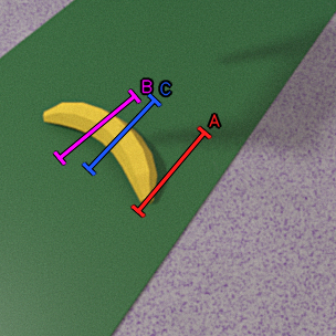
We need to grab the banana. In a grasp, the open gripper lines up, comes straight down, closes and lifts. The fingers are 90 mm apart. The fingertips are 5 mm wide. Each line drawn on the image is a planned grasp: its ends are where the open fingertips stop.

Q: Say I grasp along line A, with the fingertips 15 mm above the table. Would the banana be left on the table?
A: Yes.
